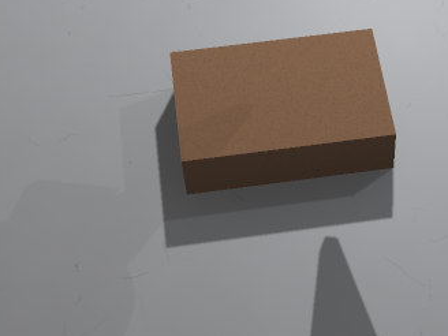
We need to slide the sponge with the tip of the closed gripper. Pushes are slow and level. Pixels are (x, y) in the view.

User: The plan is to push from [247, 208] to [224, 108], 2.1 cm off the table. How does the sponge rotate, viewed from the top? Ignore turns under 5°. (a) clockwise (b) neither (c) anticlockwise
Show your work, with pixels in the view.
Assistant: In the view, it goes mostly up.
The center of mass is at [281, 109]. Projected to the push's height, it's at [280, 103].
The push's line passes left of the center of mass.
Pushing up, left of the center of mass, turns it clockwise.
Answer: a
